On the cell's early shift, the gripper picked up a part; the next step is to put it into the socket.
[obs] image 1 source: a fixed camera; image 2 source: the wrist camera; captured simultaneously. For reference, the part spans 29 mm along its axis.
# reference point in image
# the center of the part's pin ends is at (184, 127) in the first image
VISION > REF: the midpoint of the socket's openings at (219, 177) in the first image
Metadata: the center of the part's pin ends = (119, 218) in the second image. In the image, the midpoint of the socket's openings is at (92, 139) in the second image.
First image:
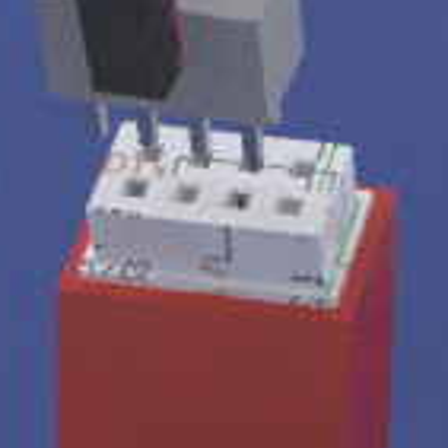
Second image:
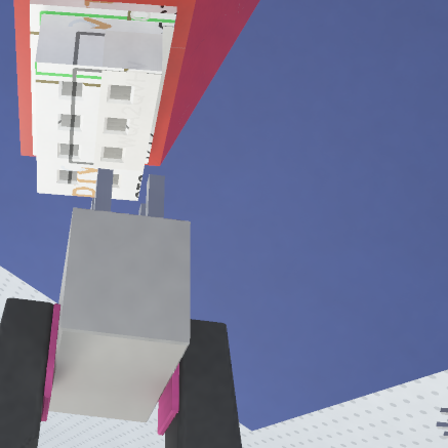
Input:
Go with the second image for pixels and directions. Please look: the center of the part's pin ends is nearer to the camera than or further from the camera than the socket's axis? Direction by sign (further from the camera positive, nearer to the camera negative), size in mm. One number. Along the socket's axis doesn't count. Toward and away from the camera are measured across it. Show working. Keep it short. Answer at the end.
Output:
The second image: leading end at (119, 218), socket at (92, 139)
The first image: leading end at (184, 127), socket at (219, 177)
Let g be the gap along the axis, d the offset away from the second image's camera, and s the offset to the right in the second image
s ≈ 5.7 mm
In the second image it looks 12.9 mm out along the axis: 0.78 g + 0.63 d - 0.02 s = 12.9
In the first image it looks -4.1 mm across the axis (right is positive): -0.95 d - 0.31 s = -4.1
Solving: g = 14.7 mm, d = 2.5 mm
Answer: 2.5
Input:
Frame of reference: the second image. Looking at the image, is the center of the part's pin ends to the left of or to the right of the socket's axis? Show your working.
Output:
Leading end at (119, 218), socket at (92, 139)
Gap along the axis ≈ 14.8 mm
Pushed straight in, it lands at (123, 149)
Its miss has a component of 31.7 px to the right
Scale that way ≈ 5.6 px/mm
Offset = 31.7 / 5.6 = 5.7 mm
Answer: Right
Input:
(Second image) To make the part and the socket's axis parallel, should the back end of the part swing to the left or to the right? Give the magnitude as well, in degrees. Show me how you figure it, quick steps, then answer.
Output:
Leading end at (119, 218)
20 mm back along its center line: (112, 325)
If it were straight, that would be at (114, 325)
The difference has a component of 1.5 px to the left
At about 6.44 px/mm, that's 1.5 / 6.44 = 0.2 mm
Its back end leans asin(0.2 / 20) = 1° that way, so its leading end points to the right
Answer: 1 degree right
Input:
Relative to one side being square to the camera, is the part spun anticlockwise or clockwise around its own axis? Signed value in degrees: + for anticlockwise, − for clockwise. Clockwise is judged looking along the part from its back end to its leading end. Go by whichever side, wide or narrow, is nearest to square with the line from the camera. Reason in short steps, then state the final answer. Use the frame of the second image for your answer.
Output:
Across its leading end, its midline runs from (89, 214) to (150, 222)
Square to the camera, that would run from (89, 216) to (150, 220)
So it's rolled about 6° clockwise
Answer: -6
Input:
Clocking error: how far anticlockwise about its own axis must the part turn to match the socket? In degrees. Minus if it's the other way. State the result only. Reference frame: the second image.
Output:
3
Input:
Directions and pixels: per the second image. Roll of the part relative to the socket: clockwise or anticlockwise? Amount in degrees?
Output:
3 degrees clockwise
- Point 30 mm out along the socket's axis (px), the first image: (199, 23)
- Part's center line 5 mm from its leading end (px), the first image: (181, 101)
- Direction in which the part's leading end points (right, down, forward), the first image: [0.09, 0.68, 0.73]
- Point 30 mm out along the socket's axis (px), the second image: (80, 288)
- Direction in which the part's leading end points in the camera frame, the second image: [0.10, -0.84, 0.53]
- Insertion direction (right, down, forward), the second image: [0.09, -0.85, 0.52]
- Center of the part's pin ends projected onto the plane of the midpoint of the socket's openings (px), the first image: (194, 201)
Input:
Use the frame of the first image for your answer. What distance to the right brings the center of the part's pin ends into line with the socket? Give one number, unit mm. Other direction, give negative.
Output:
4.2
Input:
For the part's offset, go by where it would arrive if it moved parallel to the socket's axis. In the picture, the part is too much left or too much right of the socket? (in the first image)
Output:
Too much left
